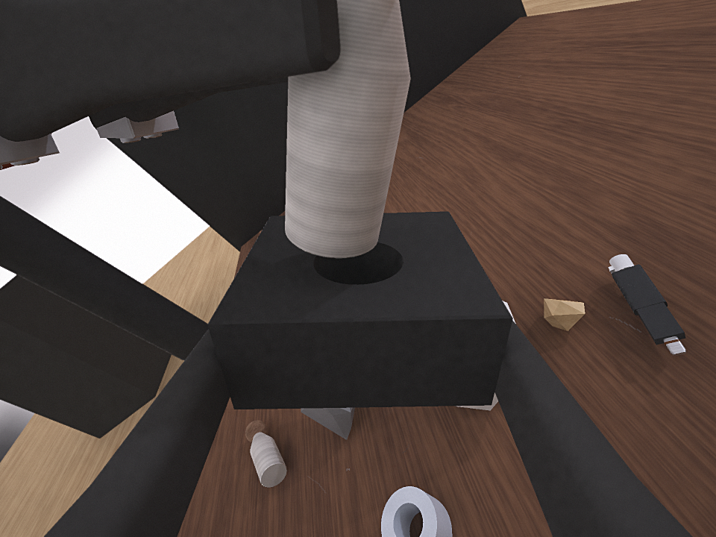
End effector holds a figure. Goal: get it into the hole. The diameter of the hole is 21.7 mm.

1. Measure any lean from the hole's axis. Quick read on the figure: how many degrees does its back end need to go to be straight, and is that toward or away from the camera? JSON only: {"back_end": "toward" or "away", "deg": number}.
{"back_end": "away", "deg": 6}

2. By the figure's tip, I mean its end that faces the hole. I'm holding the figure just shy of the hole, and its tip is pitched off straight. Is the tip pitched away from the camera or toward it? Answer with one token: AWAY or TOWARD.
AWAY

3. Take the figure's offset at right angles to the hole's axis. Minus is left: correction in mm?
6 mm

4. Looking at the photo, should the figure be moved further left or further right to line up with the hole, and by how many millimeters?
Further right, 6 mm

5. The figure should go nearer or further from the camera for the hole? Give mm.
Further, 2 mm.

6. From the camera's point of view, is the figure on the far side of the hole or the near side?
The near side

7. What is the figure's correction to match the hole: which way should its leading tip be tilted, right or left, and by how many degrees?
Right, 9 degrees

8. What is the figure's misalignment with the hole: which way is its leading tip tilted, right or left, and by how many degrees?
Left, 9 degrees

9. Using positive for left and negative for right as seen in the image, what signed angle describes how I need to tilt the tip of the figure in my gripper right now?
-9°
